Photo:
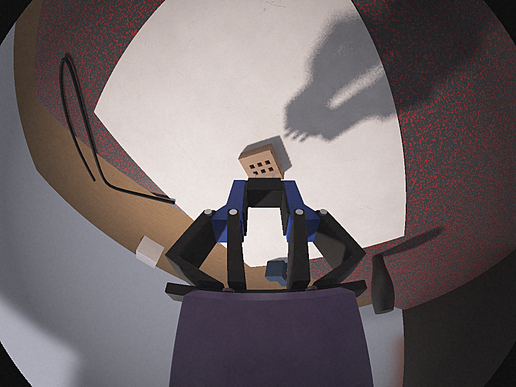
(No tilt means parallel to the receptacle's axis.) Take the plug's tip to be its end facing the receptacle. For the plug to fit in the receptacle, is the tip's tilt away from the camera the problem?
Yes
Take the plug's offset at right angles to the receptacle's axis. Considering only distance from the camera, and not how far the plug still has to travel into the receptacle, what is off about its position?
It is too close to the camera
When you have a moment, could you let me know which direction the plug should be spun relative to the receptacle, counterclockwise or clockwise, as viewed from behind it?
Counterclockwise
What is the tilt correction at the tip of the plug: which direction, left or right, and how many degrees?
Right, 8.9°
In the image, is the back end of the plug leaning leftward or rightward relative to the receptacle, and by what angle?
Rightward, 8.9°
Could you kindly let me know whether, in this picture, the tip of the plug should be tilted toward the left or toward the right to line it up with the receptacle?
The tip should be tilted toward the right.
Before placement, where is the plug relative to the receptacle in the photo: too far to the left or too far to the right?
It's too far to the right.
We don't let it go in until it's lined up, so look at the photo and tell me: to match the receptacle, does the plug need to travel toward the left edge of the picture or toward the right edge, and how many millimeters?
Toward the left edge, 4.4 mm
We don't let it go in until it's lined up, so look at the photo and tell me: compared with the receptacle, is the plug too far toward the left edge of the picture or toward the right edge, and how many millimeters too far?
Toward the right edge, 4.4 mm
